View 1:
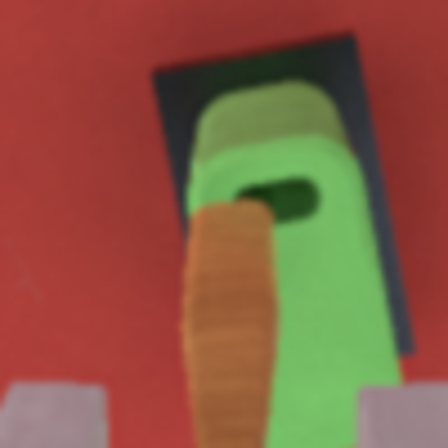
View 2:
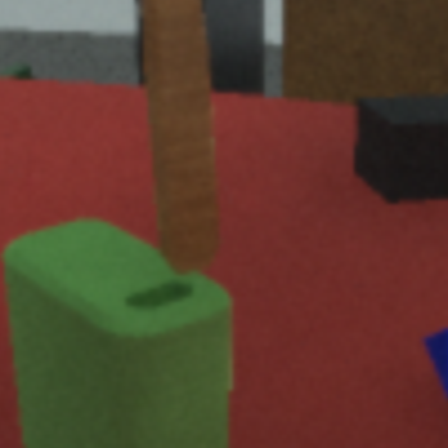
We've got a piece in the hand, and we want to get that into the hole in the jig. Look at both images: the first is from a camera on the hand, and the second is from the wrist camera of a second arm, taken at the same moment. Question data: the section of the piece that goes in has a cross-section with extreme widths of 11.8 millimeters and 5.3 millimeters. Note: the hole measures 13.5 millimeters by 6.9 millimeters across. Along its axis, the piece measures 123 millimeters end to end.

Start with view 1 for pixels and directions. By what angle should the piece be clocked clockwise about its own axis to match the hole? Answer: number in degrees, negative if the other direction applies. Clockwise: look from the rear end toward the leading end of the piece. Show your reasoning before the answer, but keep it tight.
Across its leading end, its midline runs from [207, 212] to [255, 209]
Matched to the hole, that would run from [207, 215] to [255, 206]
So it's rolled about 7° clockwise
Final answer: -7
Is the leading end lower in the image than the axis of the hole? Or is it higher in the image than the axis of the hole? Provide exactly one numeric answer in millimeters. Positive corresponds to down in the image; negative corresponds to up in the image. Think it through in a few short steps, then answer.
Leading end at [231, 211], hole at [276, 202]
Gap along the axis ≈ 3.7 mm
Pushed straight in, it lands at [231, 205]
Its miss has a component of 2.6 px down in the image
Scale that way ≈ 6.47 px/mm
Offset = 2.6 / 6.47 = 0.4 mm
Final answer: 0.4
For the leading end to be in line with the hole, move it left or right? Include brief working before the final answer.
Leading end at [231, 211], hole at [276, 202]
Gap along the axis ≈ 3.7 mm
Pushed straight in, it lands at [231, 205]
Its miss has a component of 44.9 px left
Scale that way ≈ 6.74 px/mm
Offset = 44.9 / 6.74 = 6.7 mm
Final answer: right
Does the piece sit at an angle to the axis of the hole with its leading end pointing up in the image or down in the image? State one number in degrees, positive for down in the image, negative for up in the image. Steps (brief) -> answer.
Leading end at [231, 211]
50 mm back along its center line: [231, 358]
If it were straight, that would be at [229, 308]
The difference has a component of 50.9 px down in the image
At about 8.2 px/mm, that's 50.9 / 8.2 = 6.2 mm
Its rear end leans asin(6.2 / 50) = 7° that way, so its leading end points up in the image
Final answer: -7
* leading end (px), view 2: [192, 268]
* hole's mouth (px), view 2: [159, 295]
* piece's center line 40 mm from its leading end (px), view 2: [175, 50]
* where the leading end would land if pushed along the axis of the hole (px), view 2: [192, 287]
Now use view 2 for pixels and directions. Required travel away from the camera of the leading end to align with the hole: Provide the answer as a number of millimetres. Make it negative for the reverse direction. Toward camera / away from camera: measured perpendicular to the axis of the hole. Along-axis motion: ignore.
-3.1
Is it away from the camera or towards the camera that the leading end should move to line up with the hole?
towards
